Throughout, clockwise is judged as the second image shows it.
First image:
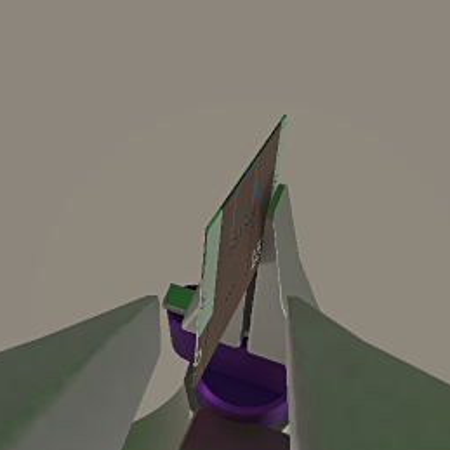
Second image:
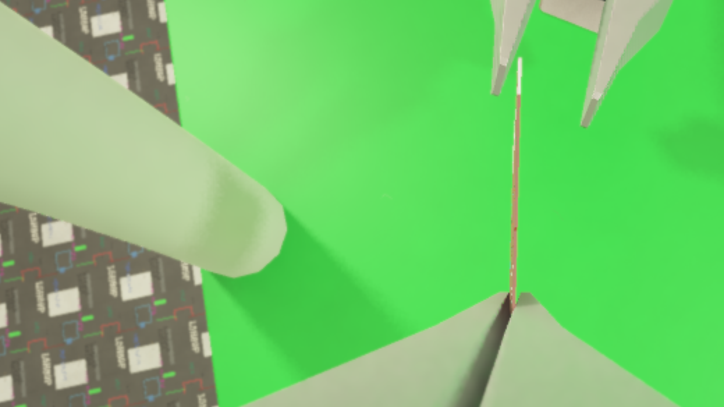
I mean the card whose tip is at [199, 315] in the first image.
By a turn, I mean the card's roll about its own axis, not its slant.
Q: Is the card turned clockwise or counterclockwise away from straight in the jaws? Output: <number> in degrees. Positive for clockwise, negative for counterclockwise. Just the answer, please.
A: 5
